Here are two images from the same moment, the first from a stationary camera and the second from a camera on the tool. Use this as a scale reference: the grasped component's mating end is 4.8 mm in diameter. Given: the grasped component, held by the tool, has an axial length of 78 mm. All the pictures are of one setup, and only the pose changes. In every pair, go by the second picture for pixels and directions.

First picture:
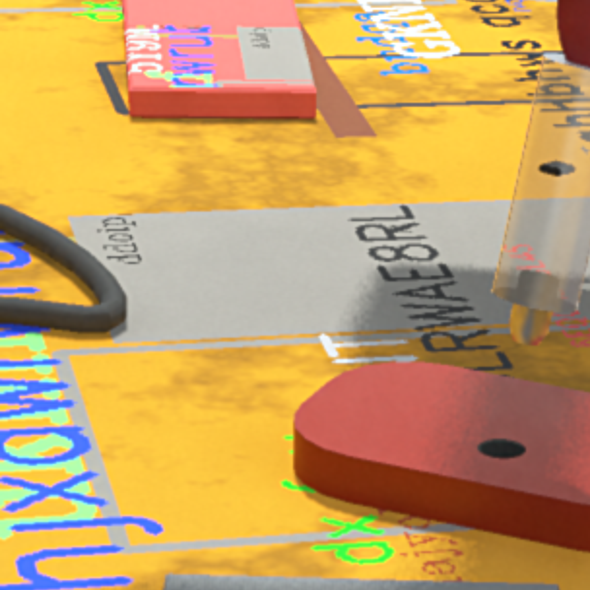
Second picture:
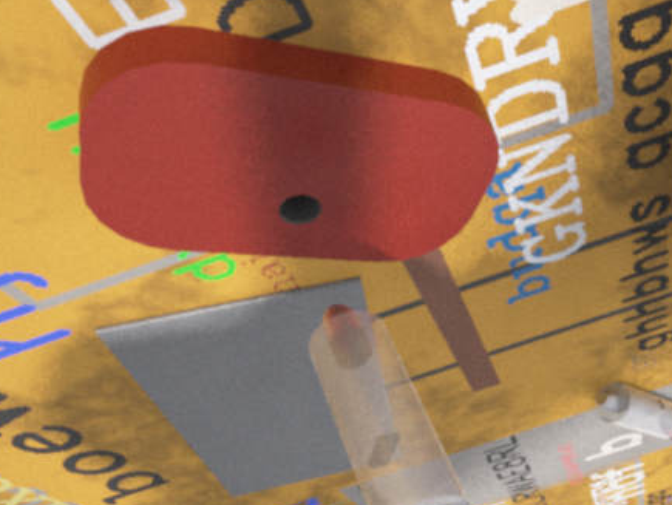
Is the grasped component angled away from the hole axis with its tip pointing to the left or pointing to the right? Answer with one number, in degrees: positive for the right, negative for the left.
-9.0
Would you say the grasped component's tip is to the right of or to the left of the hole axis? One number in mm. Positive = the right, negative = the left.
2.2
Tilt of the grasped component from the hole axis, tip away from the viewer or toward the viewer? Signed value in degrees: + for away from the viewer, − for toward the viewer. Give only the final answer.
9.6
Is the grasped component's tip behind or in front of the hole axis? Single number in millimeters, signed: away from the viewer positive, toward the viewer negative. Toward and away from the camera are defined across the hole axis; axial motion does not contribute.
3.4

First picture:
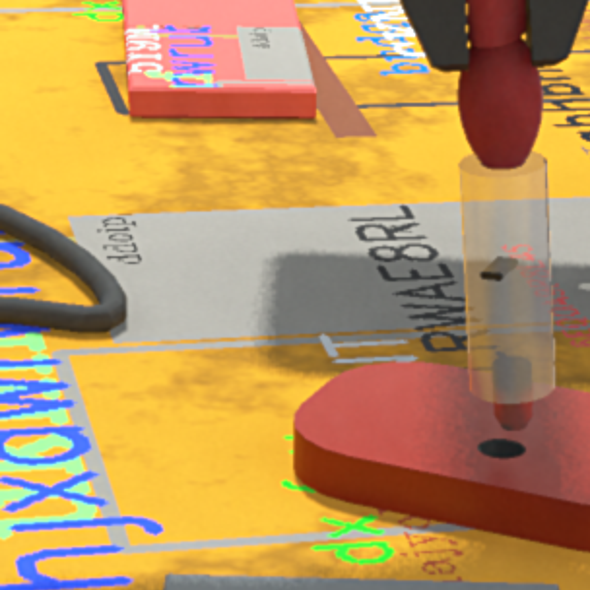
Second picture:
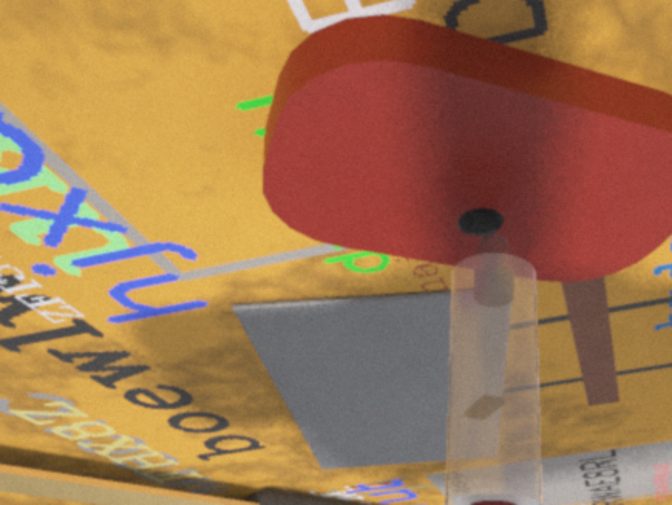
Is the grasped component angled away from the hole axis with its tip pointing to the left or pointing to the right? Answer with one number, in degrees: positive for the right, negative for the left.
5.1
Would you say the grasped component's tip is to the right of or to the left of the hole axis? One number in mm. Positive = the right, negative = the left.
1.4
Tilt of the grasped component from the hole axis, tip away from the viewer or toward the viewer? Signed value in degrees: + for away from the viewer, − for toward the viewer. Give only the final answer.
-0.2
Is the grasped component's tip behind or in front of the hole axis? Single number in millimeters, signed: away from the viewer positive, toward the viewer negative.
-0.1

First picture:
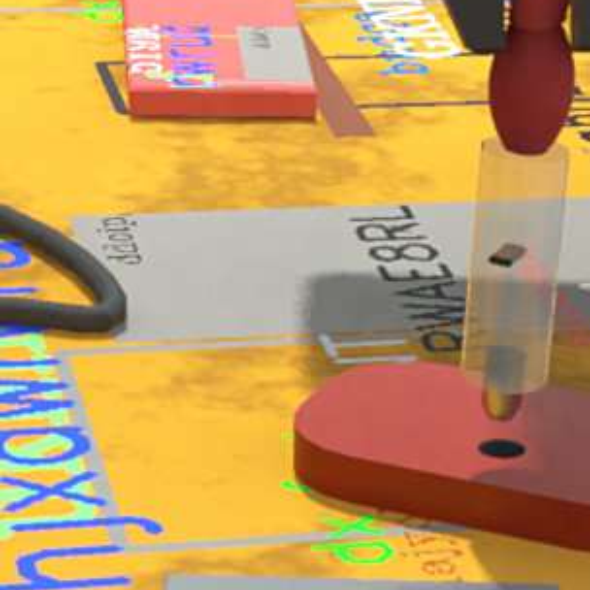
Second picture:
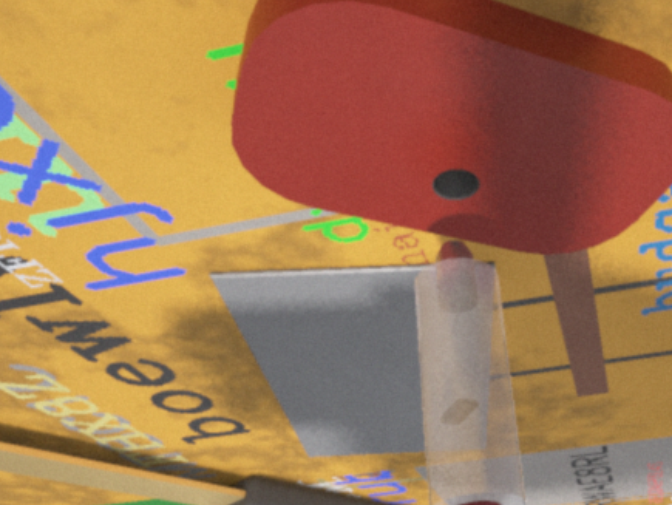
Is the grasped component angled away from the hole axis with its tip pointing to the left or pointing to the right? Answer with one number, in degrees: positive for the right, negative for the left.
-2.3
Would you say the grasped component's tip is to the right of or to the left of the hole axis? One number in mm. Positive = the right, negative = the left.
-0.7
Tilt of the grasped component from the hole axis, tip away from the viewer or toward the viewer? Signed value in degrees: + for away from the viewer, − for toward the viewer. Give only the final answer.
-0.2
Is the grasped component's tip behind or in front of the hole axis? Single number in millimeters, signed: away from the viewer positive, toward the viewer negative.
4.5
